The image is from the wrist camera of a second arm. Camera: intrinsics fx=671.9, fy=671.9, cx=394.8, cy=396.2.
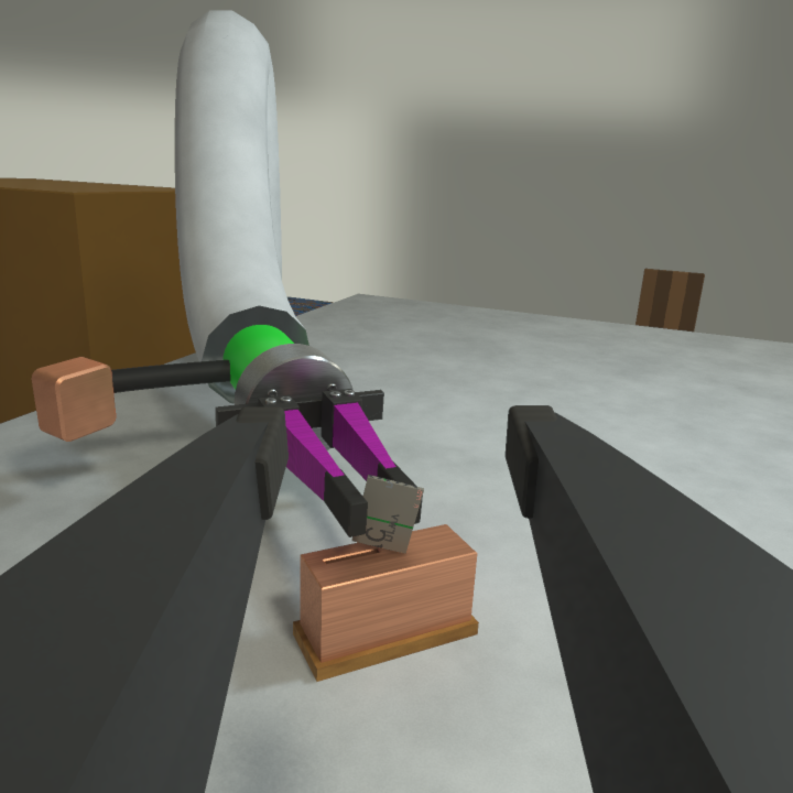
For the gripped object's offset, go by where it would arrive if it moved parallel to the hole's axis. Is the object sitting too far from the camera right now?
Yes
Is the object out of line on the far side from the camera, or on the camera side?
On the far side from the camera, 4.3 mm.
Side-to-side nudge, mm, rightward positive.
-11.1 mm
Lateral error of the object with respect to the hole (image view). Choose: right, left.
Right
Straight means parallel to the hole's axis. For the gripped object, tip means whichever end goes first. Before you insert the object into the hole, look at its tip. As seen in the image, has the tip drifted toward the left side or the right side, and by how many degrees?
The left side, 11 degrees
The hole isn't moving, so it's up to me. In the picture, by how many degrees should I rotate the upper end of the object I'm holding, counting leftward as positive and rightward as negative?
11°
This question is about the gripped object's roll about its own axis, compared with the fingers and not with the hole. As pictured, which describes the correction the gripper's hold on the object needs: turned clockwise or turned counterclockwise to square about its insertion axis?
It needs to be turned counterclockwise.
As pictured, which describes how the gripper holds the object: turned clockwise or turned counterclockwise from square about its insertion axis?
It's held turned clockwise from square.
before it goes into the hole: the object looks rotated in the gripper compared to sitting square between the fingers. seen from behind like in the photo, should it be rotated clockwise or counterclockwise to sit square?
counterclockwise
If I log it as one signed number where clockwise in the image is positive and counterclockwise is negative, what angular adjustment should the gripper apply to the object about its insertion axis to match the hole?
-29°
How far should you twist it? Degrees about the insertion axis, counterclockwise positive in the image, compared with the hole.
+29
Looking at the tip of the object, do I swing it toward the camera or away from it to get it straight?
Toward
